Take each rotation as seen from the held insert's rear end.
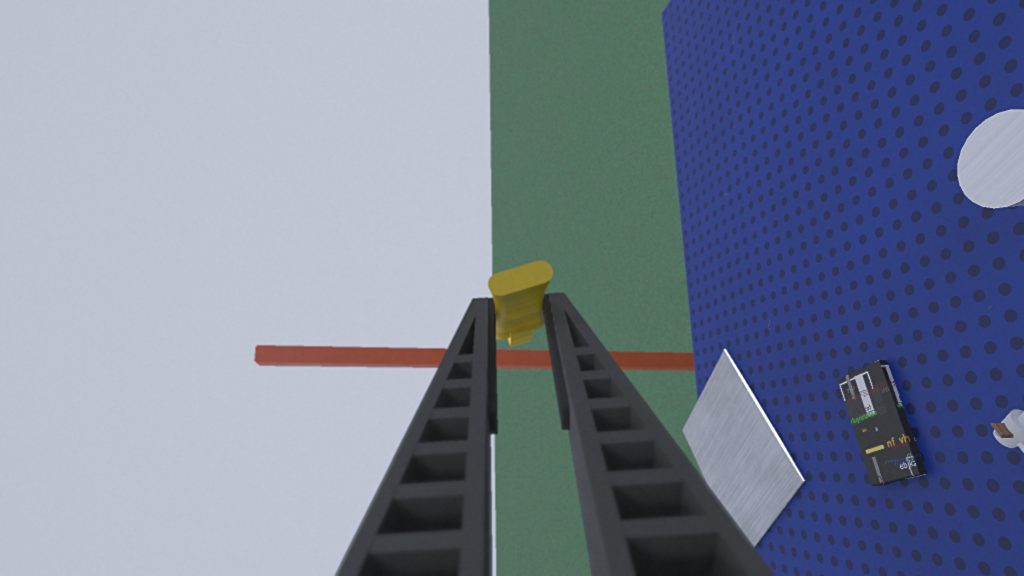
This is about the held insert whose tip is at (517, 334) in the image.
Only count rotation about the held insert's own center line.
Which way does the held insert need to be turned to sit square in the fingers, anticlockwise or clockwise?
clockwise
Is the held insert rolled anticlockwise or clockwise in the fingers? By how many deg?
15.3 degrees anticlockwise
